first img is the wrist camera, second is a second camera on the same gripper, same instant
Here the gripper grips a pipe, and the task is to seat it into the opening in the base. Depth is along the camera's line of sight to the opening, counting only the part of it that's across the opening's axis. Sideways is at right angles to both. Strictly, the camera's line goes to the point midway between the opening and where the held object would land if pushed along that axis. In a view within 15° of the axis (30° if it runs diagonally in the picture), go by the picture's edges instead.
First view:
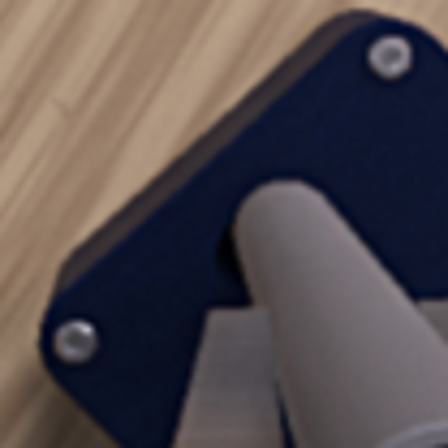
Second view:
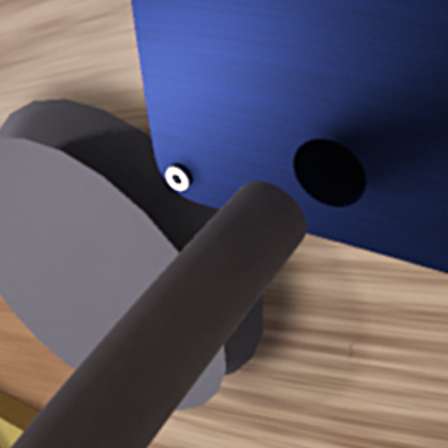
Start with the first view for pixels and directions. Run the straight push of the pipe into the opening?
Not yet. Swing the pipe's tail end 2° down in the image, pivoting on its leading end. Move the pipe 2 mm left and 5 mm down in the image. Then push it straight in.
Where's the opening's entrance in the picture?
(264, 255)
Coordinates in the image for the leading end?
(285, 230)
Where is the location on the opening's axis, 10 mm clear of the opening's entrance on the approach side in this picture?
(269, 271)
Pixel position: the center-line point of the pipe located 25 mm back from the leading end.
(303, 263)
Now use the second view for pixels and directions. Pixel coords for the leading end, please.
(270, 215)
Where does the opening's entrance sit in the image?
(328, 173)
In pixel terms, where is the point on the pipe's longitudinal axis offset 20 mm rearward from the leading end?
(186, 315)
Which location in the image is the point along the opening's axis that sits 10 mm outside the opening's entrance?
(297, 213)
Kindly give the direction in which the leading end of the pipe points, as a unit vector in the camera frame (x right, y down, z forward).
[0.41, -0.62, 0.67]
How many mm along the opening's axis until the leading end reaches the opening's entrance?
9 mm
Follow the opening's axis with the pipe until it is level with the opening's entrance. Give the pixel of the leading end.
(301, 179)
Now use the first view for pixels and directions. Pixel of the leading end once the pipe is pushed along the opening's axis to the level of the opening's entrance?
(279, 217)
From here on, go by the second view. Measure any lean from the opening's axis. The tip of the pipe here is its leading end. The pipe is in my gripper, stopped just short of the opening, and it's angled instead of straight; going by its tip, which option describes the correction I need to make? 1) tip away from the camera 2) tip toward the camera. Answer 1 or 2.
1
